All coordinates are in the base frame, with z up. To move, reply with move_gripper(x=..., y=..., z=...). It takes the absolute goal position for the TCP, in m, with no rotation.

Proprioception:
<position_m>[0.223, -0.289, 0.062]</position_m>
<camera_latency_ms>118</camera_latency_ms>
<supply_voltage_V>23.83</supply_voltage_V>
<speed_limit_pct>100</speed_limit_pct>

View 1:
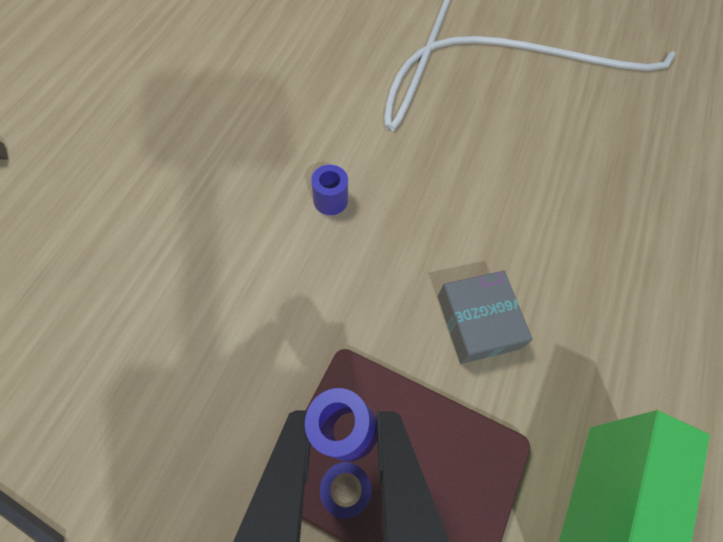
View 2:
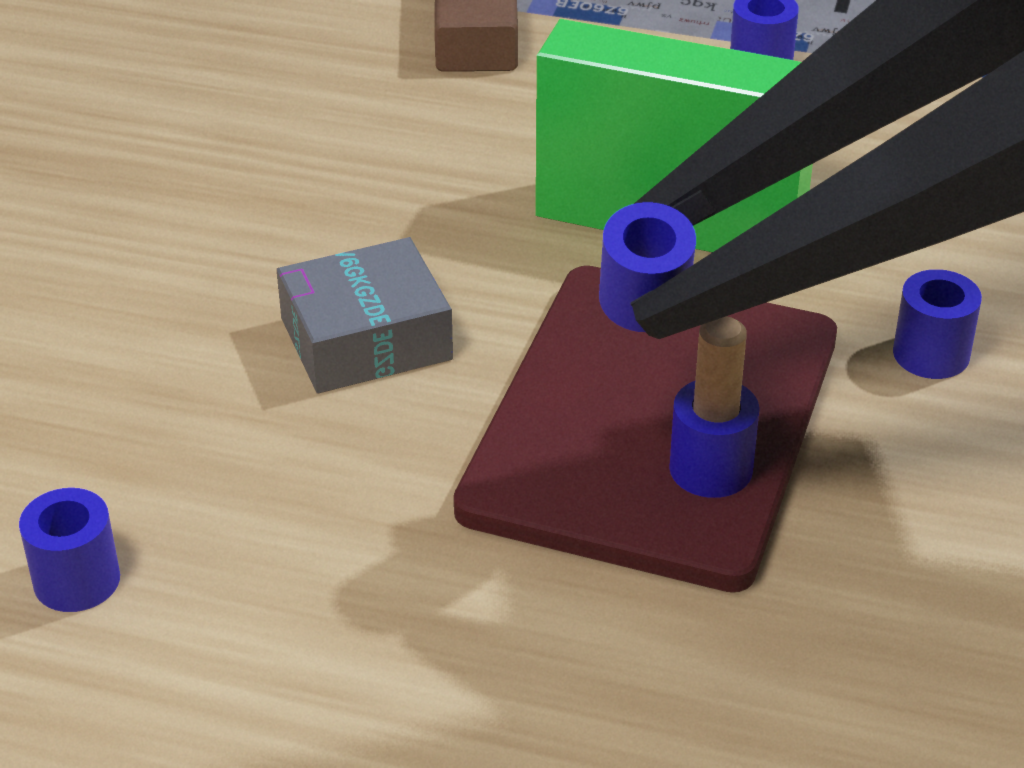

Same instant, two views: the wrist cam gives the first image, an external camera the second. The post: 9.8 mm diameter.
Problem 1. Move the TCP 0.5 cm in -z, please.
move_gripper(x=0.223, y=-0.289, z=0.057)

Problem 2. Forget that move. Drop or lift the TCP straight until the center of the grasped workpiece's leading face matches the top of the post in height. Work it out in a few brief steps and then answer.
Now at [0.223, -0.289, 0.062]
Move by [0.000, 0.000, -0.009]
x: 0.223 + 0.000 = 0.223
y: -0.289 + 0.000 = -0.289
z: 0.062 - 0.009 = 0.053
So: move_gripper(x=0.223, y=-0.289, z=0.053)
